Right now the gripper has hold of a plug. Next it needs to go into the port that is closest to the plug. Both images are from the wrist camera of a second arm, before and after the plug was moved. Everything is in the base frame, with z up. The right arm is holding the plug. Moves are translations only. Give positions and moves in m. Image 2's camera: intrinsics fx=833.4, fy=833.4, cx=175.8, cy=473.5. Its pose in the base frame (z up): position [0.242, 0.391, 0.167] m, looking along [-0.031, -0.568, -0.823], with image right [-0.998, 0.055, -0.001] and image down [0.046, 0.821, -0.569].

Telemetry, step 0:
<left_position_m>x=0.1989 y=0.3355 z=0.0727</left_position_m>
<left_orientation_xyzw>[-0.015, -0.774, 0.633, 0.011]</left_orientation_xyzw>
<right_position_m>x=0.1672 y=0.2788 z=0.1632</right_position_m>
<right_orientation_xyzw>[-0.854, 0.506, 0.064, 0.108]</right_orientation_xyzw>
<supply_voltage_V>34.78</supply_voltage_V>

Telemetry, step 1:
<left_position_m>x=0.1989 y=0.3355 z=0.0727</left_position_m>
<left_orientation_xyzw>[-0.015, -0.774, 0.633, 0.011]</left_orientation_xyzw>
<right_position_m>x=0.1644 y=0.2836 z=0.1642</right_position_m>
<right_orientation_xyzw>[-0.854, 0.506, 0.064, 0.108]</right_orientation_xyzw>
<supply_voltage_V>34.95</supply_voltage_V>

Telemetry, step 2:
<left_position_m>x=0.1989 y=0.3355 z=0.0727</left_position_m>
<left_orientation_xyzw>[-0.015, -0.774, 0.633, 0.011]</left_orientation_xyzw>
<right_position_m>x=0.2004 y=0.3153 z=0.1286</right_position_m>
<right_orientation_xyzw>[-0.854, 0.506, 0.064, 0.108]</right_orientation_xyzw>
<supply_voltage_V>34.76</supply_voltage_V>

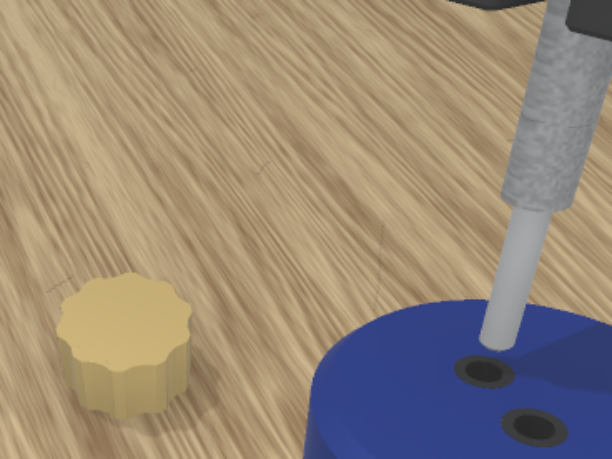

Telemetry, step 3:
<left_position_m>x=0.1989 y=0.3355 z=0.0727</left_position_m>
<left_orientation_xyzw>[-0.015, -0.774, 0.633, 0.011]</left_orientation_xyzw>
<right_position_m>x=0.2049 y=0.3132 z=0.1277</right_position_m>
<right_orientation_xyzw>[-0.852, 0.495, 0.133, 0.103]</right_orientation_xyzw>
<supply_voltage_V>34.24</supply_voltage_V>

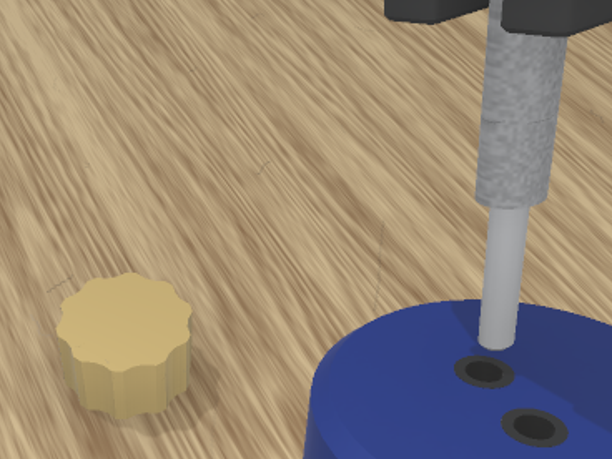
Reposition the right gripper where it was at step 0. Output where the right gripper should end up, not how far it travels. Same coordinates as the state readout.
x=0.1672 y=0.2788 z=0.1632

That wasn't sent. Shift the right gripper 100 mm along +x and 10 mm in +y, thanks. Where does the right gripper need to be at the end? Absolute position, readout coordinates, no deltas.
x=0.3049 y=0.3232 z=0.1277
